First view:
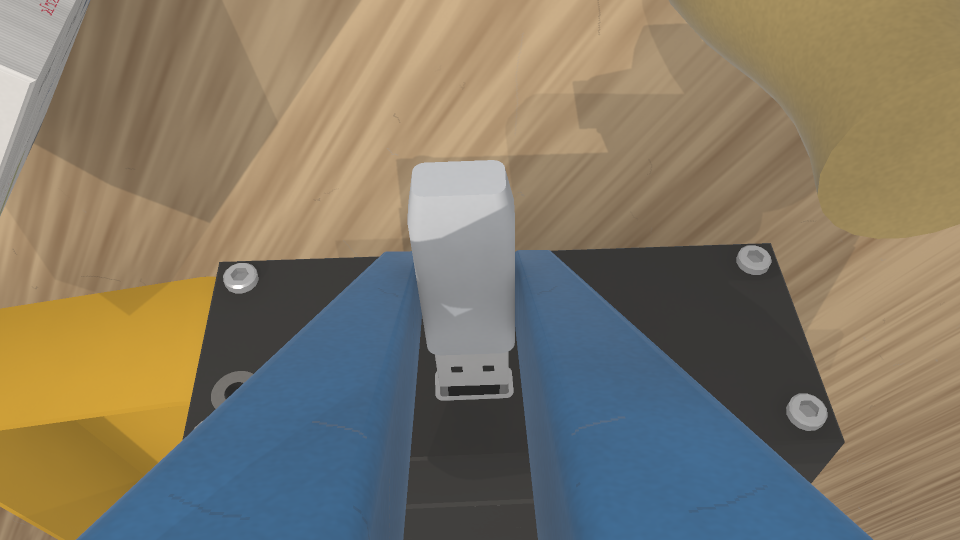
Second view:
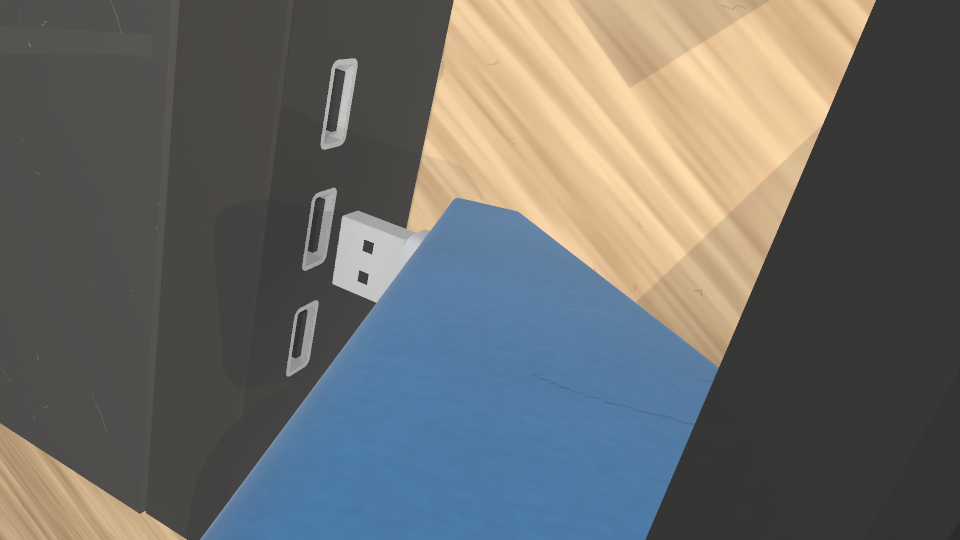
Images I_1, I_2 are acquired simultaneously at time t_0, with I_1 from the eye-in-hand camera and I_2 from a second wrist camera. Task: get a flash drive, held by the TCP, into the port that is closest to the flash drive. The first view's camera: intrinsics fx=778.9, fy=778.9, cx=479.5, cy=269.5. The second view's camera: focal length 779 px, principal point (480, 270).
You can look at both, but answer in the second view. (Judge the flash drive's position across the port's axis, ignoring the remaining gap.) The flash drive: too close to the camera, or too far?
Too close

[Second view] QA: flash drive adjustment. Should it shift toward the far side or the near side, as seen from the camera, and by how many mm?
Far side, 2.1 mm

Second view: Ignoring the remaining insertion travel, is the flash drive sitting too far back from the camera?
No.

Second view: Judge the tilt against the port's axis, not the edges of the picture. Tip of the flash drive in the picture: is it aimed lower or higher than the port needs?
lower

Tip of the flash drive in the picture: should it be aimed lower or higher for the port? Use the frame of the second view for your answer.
higher

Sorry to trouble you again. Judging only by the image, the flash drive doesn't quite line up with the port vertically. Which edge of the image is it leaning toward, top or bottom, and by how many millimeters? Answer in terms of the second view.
Bottom, 1.0 mm

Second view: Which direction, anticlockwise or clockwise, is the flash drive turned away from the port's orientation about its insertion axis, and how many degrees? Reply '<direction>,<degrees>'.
clockwise,2

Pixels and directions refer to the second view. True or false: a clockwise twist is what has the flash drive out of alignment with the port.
True
